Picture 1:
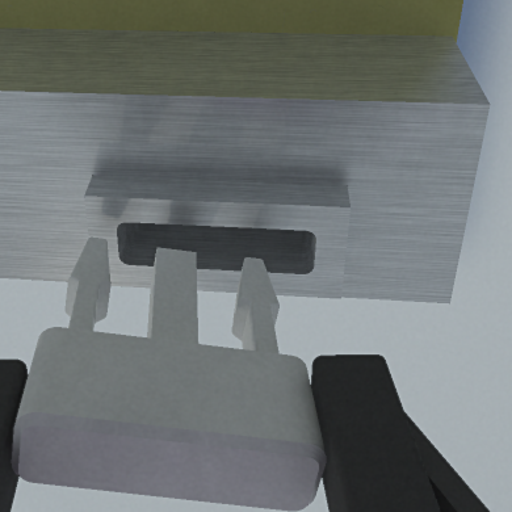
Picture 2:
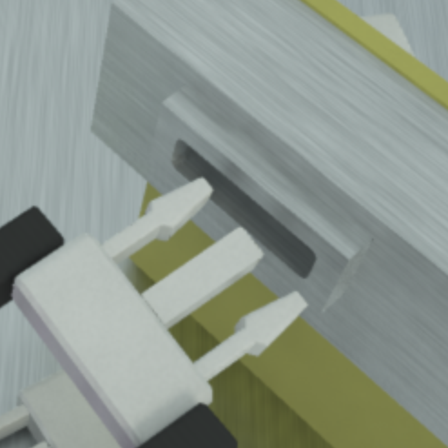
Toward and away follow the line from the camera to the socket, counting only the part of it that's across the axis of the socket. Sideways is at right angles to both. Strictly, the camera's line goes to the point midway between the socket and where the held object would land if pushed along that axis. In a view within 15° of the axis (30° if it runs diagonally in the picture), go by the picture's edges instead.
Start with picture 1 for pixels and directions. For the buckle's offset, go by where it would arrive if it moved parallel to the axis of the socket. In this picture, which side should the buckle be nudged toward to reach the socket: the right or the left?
It should be nudged toward the right.
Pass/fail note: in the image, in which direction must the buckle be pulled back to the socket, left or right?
Right
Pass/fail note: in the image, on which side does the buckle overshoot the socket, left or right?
Left
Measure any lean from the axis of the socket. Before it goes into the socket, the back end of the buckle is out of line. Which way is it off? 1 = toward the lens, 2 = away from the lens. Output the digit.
1
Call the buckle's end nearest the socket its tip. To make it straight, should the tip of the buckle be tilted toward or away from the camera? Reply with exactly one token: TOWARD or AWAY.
TOWARD
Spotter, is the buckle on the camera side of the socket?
No
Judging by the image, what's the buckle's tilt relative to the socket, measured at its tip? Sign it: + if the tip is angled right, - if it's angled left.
-5°
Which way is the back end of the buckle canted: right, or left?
It's canted right.
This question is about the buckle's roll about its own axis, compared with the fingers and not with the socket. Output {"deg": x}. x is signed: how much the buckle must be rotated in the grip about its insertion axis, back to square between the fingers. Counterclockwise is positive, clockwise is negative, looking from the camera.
{"deg": 10}
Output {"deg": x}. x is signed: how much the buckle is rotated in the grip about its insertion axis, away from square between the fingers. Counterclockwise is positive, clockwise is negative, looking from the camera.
{"deg": -10}
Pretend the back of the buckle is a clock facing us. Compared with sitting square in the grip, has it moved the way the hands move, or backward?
It has moved the way the hands move, 10°.
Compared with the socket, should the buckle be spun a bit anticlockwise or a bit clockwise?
anticlockwise
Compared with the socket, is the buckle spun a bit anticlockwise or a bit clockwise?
clockwise
